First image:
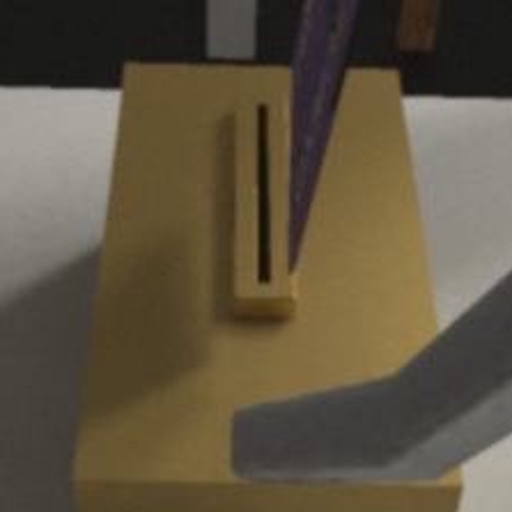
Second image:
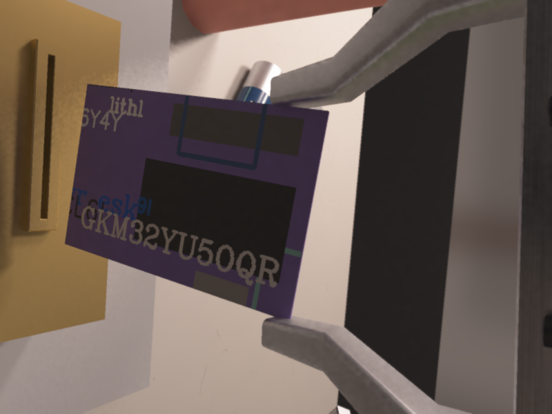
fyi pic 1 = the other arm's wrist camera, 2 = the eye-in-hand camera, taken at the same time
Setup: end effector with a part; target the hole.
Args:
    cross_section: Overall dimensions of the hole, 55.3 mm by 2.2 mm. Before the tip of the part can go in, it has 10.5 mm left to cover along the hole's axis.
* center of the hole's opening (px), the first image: (262, 186)
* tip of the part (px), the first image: (292, 161)
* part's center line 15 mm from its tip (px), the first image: (310, 84)
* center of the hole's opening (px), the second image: (47, 137)
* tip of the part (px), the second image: (76, 165)
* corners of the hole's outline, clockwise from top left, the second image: (48, 54), (54, 56), (47, 218), (40, 218)
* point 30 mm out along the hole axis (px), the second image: (100, 137)
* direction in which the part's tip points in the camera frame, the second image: [-0.87, -0.20, 0.45]
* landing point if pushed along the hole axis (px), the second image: (59, 164)
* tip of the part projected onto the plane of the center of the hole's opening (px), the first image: (288, 214)
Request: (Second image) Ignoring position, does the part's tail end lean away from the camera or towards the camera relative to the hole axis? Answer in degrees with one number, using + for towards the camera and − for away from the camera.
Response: -7
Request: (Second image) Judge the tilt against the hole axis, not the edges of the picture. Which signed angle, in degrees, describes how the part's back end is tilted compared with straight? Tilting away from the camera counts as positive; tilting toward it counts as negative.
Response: +7°
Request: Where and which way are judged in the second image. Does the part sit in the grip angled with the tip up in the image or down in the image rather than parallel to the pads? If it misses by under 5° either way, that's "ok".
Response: up
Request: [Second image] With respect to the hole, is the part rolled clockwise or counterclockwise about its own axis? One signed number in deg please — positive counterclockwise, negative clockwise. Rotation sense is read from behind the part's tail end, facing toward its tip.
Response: -1
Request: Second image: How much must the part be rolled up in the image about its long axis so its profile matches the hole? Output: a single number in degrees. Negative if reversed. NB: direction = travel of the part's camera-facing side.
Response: -1
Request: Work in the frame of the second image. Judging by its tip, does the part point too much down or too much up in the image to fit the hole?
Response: up
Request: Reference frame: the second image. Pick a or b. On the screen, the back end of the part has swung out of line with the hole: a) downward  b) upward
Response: a
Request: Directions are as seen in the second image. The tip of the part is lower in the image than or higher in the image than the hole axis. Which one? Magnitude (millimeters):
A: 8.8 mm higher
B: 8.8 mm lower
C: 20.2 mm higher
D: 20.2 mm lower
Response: B
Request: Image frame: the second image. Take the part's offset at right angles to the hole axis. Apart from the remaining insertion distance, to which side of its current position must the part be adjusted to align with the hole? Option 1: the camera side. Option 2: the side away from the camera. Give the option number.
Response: 1
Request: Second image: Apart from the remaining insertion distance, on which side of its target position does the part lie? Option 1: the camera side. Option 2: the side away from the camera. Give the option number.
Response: 2
